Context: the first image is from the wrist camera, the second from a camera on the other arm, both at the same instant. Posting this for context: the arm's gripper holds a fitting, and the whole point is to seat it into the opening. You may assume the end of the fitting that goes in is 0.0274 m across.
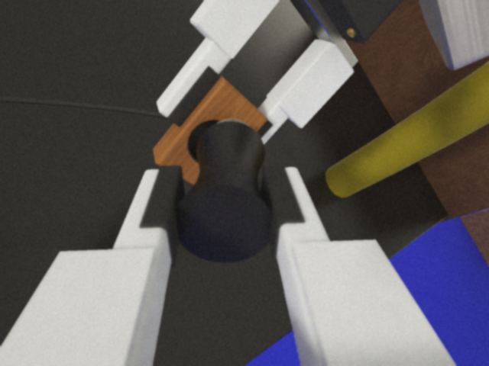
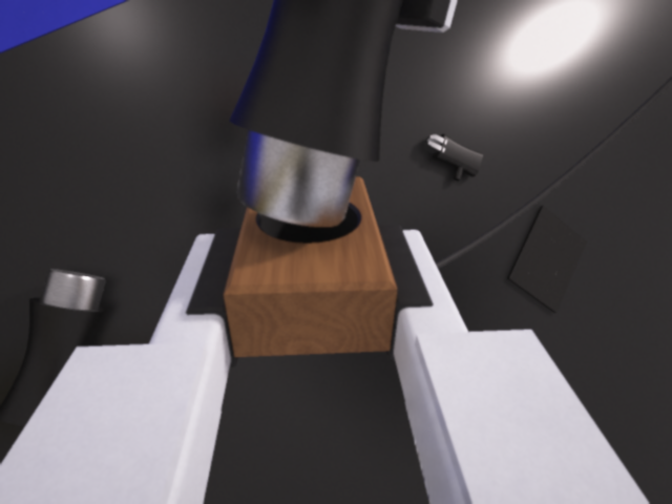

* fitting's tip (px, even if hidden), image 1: (232, 140)
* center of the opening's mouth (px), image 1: (212, 143)
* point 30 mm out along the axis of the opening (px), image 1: (226, 168)
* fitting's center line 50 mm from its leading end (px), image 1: (227, 188)
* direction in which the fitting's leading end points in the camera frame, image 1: [0.00, -0.53, 0.85]
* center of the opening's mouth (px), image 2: (309, 215)
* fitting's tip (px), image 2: (290, 208)
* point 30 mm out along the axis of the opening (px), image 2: (306, 105)
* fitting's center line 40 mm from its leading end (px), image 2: (330, 35)
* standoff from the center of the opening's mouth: 7.4 mm
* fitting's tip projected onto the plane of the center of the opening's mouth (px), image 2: (292, 233)
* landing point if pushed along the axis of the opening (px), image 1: (228, 135)

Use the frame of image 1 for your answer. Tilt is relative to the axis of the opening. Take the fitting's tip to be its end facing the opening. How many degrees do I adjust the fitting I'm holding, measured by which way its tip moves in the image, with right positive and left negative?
-20°

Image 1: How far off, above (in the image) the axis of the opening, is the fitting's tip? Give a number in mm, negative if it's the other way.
3.8

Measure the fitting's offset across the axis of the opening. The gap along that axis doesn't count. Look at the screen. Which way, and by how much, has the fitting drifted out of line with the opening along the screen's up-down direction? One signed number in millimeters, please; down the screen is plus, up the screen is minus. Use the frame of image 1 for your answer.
-3.8 mm

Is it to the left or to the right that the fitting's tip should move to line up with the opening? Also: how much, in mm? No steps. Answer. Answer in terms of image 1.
left, 10.1 mm
